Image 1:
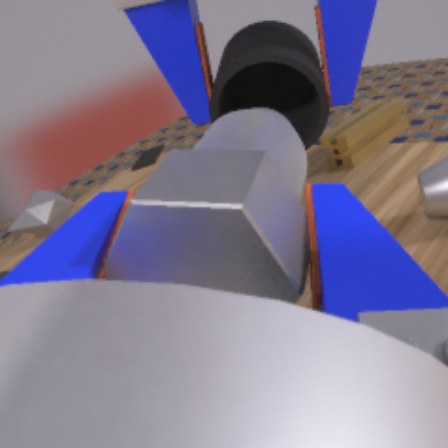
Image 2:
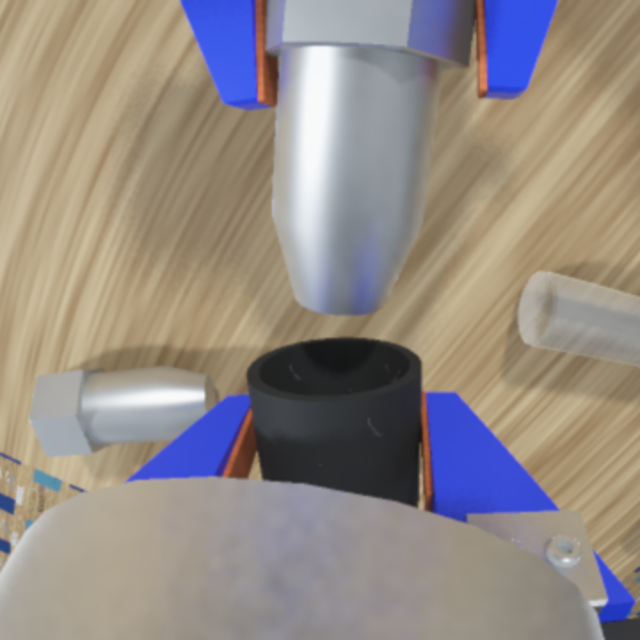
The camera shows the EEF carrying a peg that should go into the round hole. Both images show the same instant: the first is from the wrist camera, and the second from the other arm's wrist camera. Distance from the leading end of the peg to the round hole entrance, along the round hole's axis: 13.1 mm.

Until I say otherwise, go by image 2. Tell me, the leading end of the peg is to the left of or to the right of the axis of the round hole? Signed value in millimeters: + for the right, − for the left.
+2.1
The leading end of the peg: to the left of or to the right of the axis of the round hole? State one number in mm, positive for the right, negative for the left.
+2.1
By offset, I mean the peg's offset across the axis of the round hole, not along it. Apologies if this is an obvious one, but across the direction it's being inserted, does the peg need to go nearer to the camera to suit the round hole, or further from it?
nearer
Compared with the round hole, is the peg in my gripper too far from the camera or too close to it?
It's too far from the camera.
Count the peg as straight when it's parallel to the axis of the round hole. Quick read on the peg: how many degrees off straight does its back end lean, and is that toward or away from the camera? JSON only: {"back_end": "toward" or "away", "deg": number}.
{"back_end": "toward", "deg": 8.8}
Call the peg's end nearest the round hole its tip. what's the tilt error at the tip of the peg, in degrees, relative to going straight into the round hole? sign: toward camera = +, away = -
-8.8°
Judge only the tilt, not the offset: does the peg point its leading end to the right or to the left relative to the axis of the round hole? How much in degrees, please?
Left, 6.3 deg
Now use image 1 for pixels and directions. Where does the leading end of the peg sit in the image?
[263, 138]
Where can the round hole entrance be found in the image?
[269, 110]
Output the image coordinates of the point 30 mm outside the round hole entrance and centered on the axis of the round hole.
[267, 162]
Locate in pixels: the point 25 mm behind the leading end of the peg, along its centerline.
[245, 177]
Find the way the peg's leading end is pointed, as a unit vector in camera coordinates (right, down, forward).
[0.15, -0.51, 0.85]
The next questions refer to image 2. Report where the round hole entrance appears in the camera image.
[333, 364]
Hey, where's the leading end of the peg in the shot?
[341, 297]
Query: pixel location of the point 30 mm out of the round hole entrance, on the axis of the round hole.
[326, 212]
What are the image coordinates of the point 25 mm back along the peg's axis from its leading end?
[351, 169]
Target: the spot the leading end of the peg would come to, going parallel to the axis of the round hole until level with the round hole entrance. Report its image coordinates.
[344, 360]
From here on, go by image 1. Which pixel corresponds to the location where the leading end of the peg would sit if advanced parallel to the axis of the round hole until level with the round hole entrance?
[264, 117]
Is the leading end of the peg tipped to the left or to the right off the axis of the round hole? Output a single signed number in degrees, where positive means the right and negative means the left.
+8.7
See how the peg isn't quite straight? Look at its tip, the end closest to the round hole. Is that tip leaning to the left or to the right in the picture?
Right
